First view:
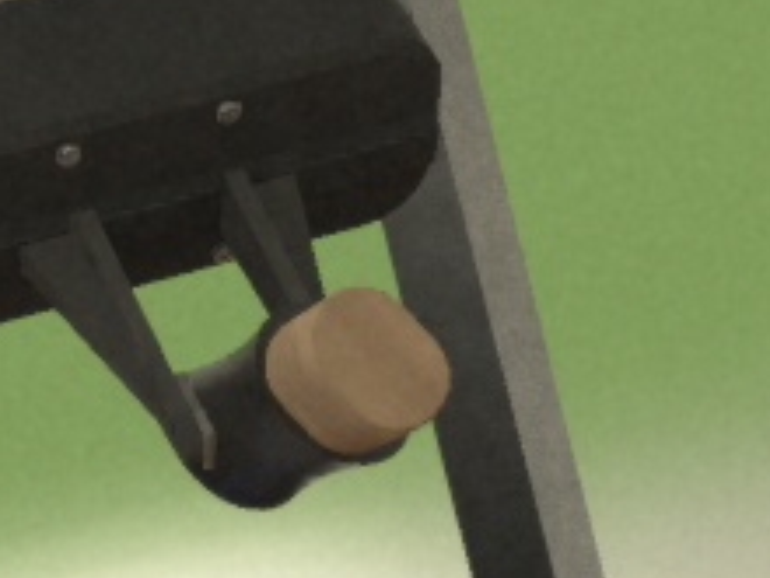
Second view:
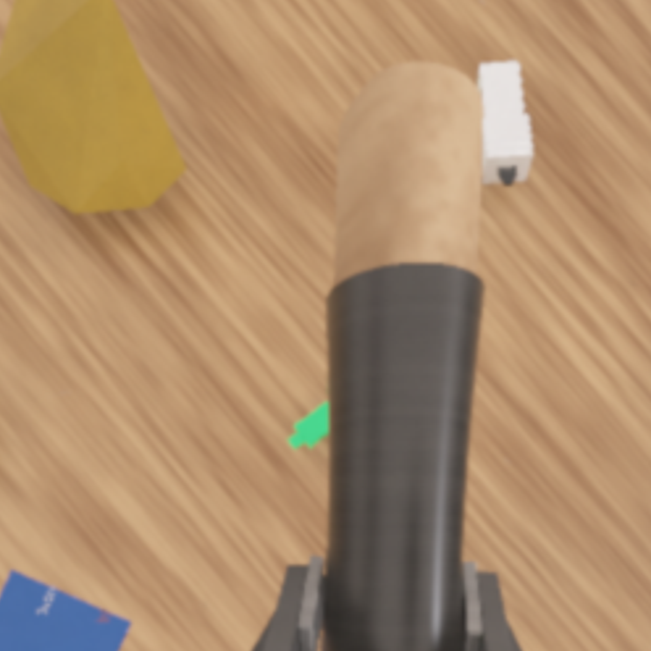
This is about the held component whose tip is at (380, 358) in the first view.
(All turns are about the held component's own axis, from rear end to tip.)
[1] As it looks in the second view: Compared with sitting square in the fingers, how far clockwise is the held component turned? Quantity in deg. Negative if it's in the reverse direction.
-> 27
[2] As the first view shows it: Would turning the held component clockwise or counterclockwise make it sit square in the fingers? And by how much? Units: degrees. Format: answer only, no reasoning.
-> 27 deg clockwise
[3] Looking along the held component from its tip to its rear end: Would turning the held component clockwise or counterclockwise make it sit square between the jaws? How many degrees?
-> 27 deg clockwise
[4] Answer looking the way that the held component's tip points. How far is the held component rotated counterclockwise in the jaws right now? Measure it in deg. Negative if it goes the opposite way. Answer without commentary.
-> -27
